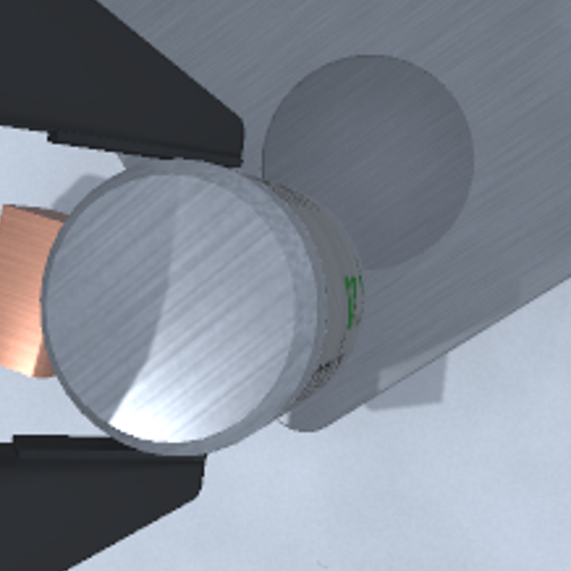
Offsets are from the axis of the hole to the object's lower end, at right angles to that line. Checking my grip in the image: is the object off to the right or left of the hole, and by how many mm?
Left, 11.7 mm
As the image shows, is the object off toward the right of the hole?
No
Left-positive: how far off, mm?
11.7 mm
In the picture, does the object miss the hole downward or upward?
It misses downward in the picture.
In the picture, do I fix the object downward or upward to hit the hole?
Fix it upward in the picture.
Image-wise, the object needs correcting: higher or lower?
Higher
